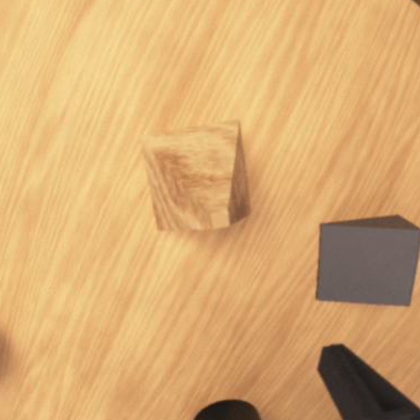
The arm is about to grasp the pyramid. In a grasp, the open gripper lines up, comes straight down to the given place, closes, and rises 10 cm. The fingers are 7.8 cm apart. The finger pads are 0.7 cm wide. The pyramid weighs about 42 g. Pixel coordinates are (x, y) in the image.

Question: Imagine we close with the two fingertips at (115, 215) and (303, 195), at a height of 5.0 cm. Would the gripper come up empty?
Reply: No
